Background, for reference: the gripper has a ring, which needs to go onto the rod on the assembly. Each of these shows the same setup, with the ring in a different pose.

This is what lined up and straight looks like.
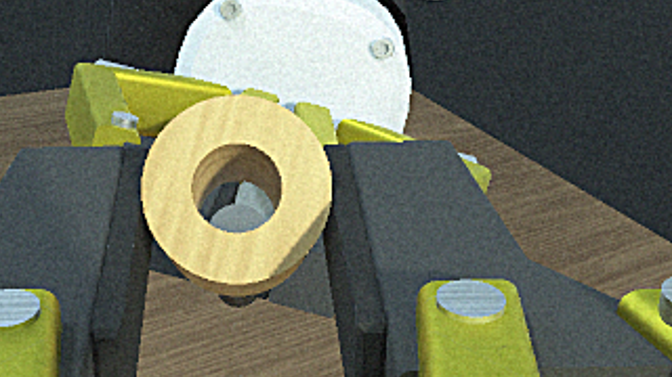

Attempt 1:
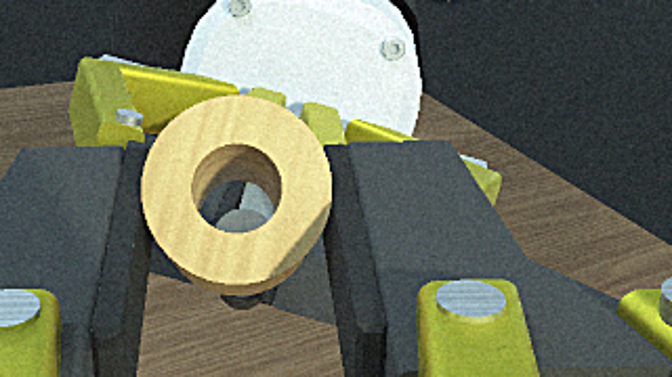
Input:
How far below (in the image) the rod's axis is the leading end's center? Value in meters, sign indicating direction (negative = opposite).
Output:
-0.0012
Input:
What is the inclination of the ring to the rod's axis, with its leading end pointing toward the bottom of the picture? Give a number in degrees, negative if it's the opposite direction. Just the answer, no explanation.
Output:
0

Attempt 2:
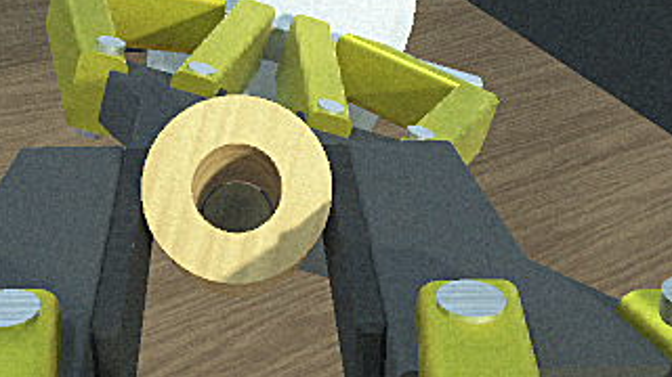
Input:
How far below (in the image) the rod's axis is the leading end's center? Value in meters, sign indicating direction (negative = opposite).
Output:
+0.0001
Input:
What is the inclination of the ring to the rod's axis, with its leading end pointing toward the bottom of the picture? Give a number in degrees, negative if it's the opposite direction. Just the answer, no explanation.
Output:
+8

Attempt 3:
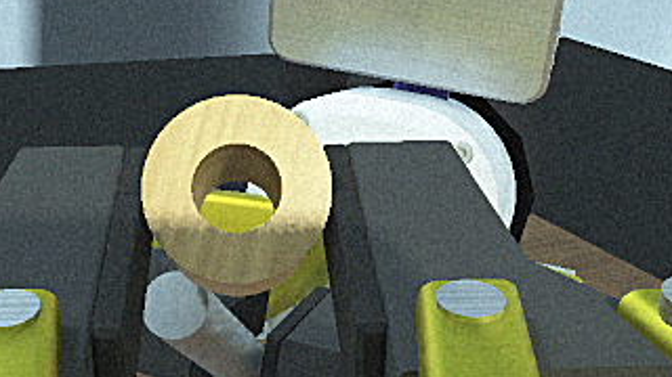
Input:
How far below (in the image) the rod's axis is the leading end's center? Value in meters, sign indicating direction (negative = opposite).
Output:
-0.0083
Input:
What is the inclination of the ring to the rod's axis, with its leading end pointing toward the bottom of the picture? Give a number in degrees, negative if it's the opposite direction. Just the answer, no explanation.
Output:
-10

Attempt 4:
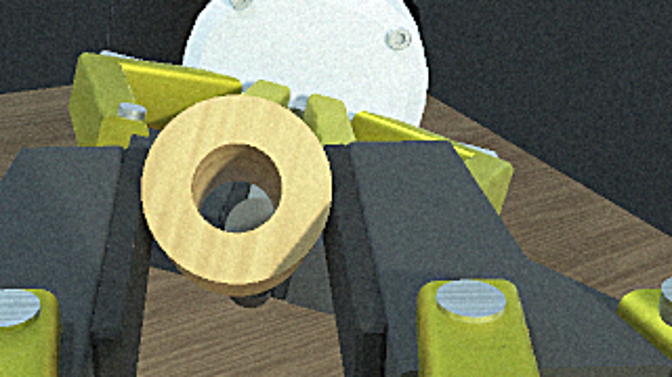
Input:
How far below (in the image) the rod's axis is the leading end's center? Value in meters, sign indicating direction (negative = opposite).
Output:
-0.0005
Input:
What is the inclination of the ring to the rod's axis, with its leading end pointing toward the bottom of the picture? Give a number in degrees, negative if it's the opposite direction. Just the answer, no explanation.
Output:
0

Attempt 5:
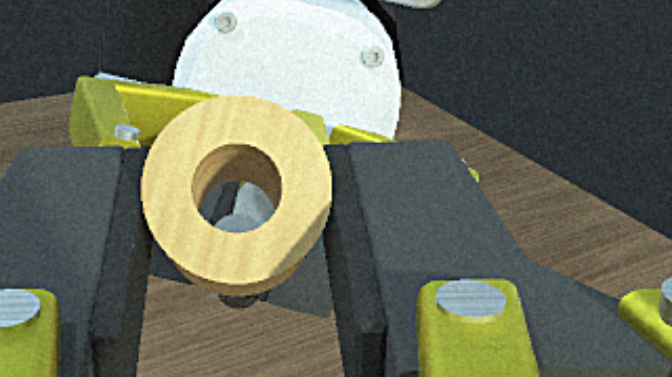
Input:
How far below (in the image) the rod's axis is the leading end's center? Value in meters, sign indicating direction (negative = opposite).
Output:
0.0000
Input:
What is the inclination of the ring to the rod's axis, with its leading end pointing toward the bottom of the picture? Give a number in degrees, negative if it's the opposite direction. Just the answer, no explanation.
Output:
0

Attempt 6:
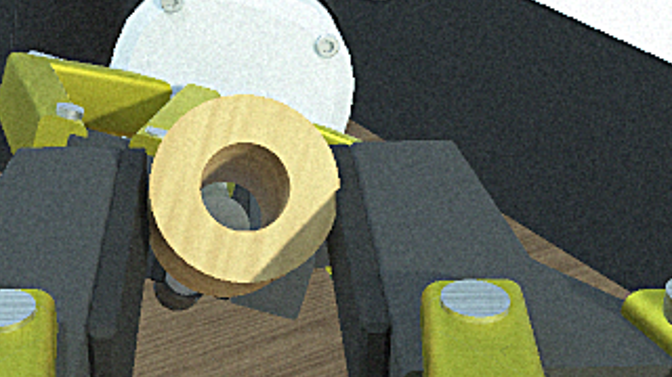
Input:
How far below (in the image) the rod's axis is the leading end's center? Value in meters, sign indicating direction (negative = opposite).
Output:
0.0000
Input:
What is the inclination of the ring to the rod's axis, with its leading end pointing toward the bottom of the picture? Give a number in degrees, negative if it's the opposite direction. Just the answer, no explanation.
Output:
0

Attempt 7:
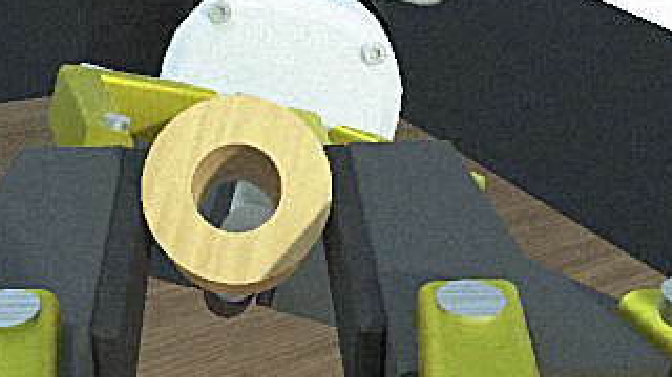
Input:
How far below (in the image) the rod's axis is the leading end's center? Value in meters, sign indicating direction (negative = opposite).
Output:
-0.0007
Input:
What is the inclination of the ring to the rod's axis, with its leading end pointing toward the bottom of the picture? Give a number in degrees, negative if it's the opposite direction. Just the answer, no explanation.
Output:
-1
